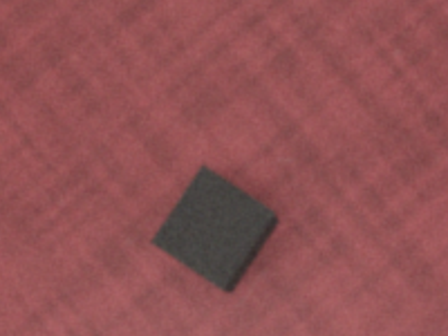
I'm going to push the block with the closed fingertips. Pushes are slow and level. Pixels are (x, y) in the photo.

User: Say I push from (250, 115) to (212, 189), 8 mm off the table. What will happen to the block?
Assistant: It slides, and turns counterclockwise by about 20° (seen from above).
